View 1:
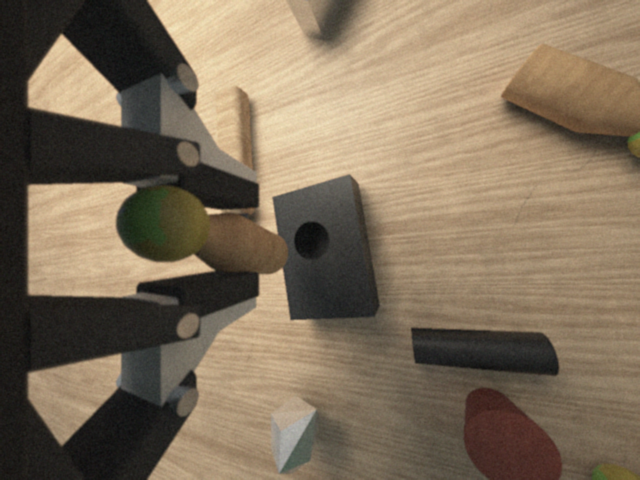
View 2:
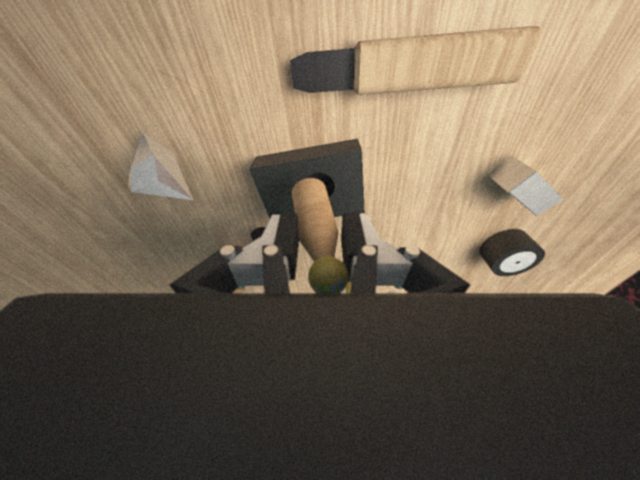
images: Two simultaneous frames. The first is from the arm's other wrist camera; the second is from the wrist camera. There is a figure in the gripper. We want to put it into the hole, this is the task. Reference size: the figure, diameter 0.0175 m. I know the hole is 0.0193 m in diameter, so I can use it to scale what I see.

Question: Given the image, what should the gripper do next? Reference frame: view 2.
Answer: Swing the figure's rear end 11° left and 10° closer to the camera, pivoting on its leading end. Shift the figure 5.9 mm right and 9.4 mm farther from the camera. Then push it straight in.

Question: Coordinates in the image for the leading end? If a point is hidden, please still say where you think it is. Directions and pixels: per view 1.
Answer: (268, 253)

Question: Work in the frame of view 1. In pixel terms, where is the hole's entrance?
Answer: (311, 240)

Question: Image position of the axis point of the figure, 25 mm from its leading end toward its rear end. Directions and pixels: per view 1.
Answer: (235, 244)

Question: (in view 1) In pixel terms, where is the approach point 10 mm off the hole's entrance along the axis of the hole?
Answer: (301, 240)

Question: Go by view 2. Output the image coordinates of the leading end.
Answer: (308, 191)

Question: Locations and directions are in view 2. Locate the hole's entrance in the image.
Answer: (319, 187)

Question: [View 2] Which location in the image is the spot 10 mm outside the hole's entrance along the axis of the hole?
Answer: (319, 195)

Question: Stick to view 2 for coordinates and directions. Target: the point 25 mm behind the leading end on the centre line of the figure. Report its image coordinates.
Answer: (317, 228)

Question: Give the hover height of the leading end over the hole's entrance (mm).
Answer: 21.6

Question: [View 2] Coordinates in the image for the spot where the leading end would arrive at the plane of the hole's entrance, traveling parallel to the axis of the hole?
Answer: (310, 172)

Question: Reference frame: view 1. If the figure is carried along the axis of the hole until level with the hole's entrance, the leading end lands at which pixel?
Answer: (294, 251)

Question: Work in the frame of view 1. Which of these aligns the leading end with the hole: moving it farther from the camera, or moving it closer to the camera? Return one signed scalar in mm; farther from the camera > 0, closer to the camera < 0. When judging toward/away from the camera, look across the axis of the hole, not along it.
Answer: -10.0
